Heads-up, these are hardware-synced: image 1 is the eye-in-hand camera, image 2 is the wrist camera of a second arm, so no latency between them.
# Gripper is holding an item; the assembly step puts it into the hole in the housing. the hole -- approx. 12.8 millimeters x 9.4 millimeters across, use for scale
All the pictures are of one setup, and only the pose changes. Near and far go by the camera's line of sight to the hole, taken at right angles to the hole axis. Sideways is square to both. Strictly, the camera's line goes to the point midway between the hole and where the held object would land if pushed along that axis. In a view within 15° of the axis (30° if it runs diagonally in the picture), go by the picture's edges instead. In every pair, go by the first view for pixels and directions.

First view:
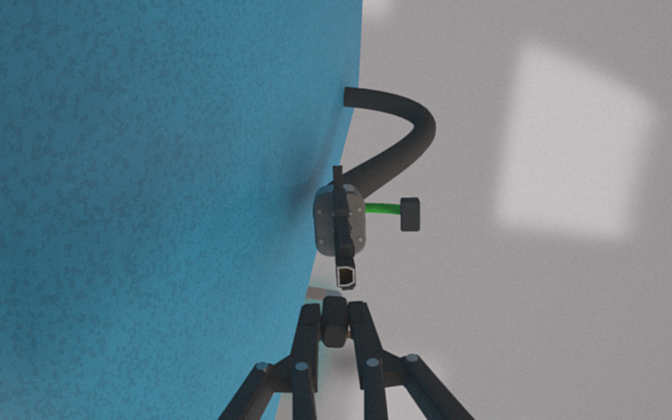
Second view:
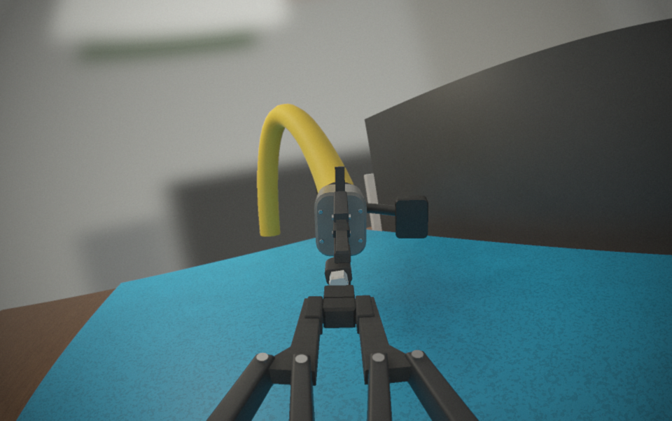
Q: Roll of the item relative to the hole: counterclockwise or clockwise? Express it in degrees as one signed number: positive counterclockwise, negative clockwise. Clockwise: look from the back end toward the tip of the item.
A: -8
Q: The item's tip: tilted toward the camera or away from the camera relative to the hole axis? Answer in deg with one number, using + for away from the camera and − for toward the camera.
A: 0
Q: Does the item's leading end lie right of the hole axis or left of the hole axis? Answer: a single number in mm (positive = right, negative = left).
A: -9.3
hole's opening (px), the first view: [346, 276]
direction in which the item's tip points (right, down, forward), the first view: [-0.03, -0.23, 0.97]

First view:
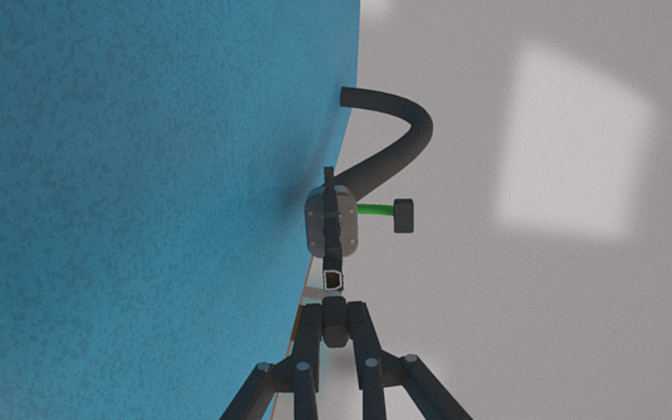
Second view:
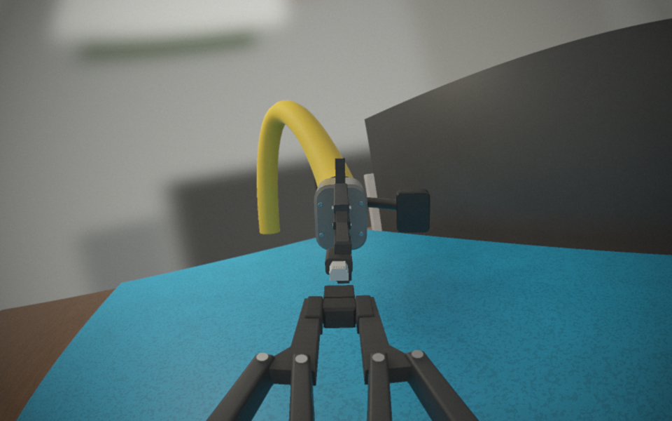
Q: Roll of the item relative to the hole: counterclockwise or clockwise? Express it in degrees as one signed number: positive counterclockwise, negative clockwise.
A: 0
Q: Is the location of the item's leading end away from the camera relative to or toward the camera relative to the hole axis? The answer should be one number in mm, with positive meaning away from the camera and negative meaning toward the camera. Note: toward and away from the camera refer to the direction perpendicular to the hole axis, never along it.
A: 0.0
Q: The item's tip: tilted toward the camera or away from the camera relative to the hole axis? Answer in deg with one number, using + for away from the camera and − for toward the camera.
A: 0
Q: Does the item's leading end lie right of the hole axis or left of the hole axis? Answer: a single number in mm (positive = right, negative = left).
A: 0.0
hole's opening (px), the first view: [332, 280]
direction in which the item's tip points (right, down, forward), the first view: [-0.03, -0.23, 0.97]

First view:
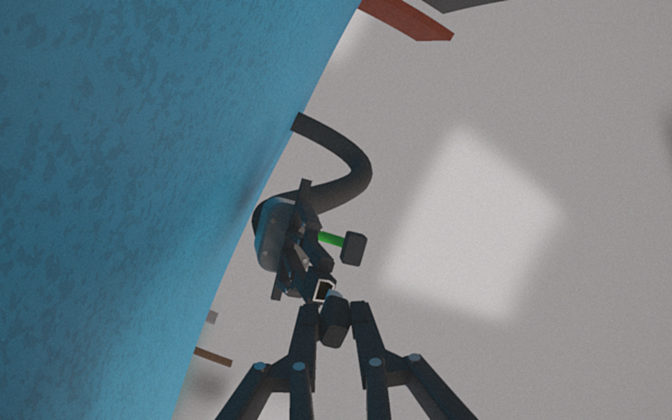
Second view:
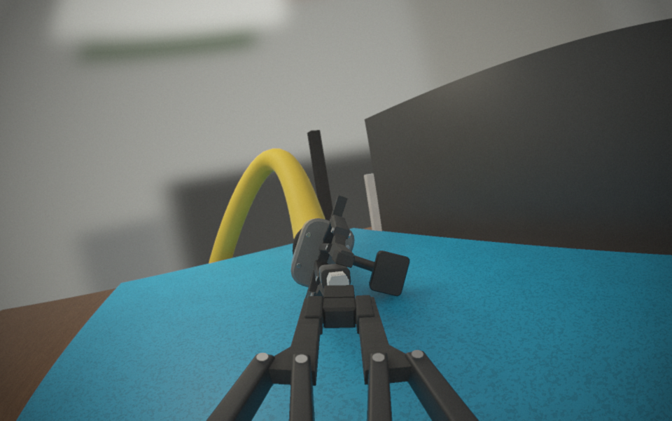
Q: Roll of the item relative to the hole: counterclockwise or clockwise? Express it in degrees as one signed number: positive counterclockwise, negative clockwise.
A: -2
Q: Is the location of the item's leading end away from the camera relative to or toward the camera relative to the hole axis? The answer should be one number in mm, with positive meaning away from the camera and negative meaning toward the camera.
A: 1.2
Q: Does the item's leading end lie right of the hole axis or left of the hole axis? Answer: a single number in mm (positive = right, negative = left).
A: 1.1
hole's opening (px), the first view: [324, 291]
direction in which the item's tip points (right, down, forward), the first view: [-0.03, -0.23, 0.97]

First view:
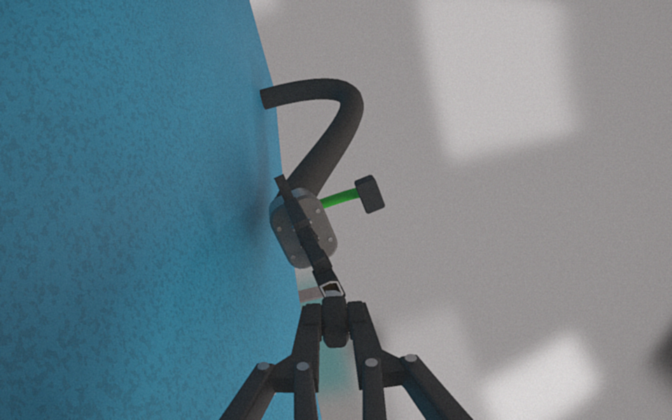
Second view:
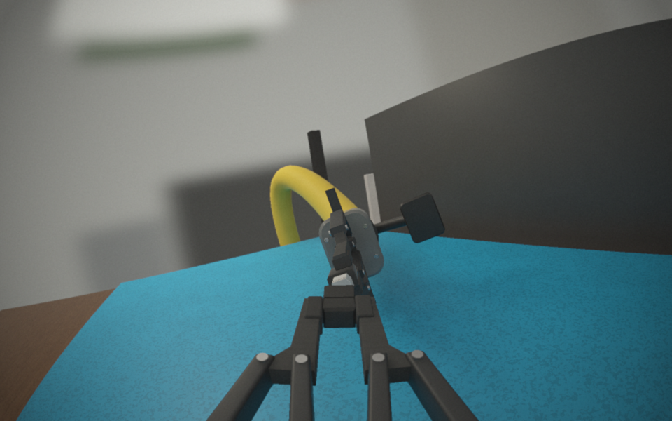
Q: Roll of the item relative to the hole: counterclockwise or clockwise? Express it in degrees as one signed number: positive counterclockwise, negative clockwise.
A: -19
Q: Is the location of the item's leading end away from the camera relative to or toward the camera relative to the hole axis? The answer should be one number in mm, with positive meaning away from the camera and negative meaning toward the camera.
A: -1.5
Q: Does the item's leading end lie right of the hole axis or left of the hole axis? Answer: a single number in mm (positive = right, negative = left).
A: -1.4
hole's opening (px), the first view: [332, 291]
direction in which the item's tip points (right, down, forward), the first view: [-0.03, -0.23, 0.97]
